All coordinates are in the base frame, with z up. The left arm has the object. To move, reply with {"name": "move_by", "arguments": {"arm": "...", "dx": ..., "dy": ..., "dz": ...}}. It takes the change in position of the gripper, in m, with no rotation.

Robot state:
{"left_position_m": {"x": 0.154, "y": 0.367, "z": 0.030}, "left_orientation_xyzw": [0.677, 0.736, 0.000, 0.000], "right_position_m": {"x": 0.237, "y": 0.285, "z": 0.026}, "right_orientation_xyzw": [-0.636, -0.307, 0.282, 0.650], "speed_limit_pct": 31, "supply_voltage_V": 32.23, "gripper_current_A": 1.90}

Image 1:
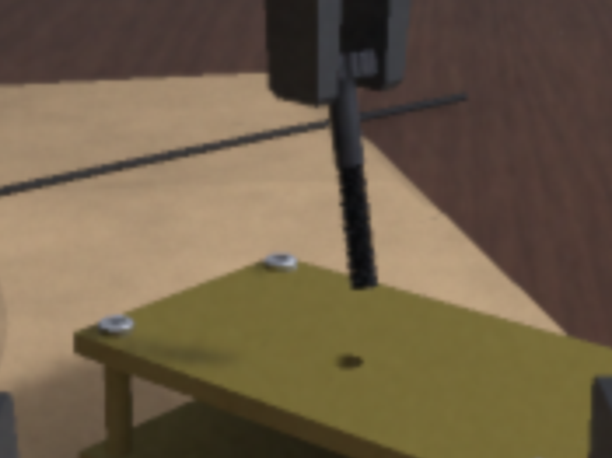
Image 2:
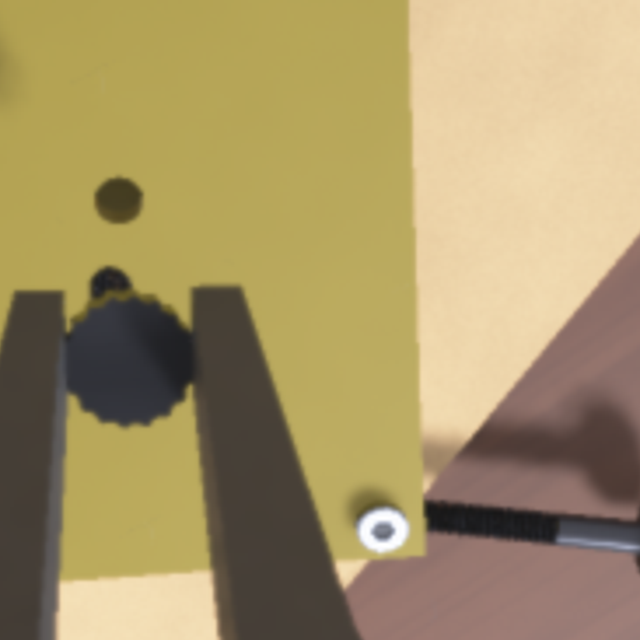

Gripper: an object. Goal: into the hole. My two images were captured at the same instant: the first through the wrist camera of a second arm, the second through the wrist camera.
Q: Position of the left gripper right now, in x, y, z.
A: {"x": 0.154, "y": 0.367, "z": 0.030}
